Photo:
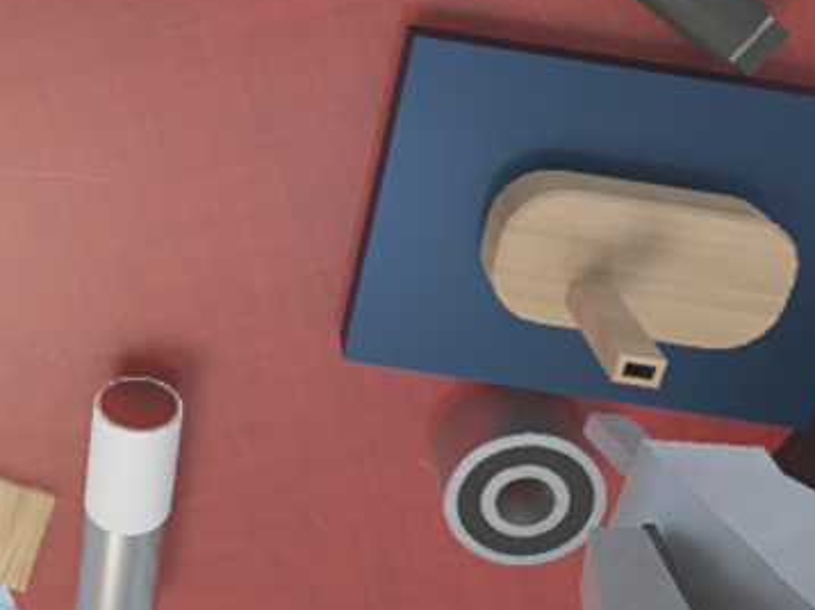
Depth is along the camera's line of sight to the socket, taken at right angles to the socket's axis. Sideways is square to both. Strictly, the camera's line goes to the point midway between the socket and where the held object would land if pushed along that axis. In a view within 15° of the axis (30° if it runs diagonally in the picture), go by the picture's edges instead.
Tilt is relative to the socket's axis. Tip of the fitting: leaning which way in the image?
Left
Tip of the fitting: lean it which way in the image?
Right
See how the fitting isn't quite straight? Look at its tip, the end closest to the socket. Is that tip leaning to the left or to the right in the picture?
Left
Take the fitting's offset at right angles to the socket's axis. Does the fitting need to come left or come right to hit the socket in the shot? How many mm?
Right, 8 mm
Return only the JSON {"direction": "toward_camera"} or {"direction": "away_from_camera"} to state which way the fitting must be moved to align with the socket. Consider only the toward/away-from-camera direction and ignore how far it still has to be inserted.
{"direction": "away_from_camera"}
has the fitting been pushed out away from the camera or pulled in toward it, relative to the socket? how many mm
pulled in toward the camera, 41 mm
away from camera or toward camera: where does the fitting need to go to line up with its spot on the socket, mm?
away from camera, 41 mm
